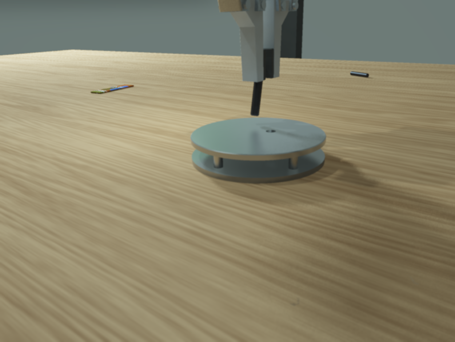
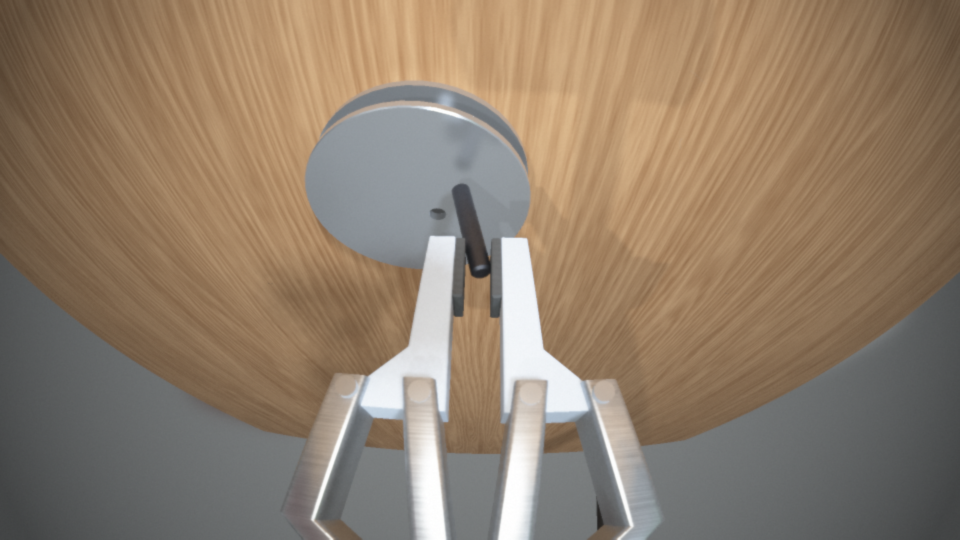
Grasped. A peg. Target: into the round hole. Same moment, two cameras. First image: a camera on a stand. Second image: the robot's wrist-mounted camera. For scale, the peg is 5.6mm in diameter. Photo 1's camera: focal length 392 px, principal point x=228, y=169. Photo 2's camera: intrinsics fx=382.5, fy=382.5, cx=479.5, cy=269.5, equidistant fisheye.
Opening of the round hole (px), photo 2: x=437, y=214
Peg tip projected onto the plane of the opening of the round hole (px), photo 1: x=254, y=124
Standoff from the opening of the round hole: 5.4 mm
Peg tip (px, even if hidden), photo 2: x=460, y=189
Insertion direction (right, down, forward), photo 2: [0.02, -0.83, 0.56]
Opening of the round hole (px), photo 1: x=270, y=131
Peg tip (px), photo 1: x=254, y=115
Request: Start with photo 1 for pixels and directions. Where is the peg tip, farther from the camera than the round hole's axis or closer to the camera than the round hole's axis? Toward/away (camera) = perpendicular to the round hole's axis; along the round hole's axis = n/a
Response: Farther
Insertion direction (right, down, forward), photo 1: [0.03, 0.93, 0.36]
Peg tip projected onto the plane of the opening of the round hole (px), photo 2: x=461, y=177
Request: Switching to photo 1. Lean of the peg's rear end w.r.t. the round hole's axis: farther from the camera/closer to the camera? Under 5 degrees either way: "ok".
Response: Farther
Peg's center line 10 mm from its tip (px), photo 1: x=256, y=99
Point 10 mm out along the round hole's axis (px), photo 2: x=435, y=236
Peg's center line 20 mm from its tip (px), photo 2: x=473, y=239
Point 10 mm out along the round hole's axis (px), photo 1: x=271, y=114
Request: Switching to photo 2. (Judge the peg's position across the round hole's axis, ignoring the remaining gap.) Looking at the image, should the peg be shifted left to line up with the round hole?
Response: Yes
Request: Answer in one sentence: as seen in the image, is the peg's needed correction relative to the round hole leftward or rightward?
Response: Its needed correction is leftward.
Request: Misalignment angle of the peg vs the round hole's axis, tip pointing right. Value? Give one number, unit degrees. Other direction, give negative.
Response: -12
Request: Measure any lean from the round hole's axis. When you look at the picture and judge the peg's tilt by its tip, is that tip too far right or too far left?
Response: The tip is too far left.
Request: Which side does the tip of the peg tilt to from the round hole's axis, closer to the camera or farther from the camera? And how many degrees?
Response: 2 degrees farther
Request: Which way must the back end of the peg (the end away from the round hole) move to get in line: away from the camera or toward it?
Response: Away from the camera
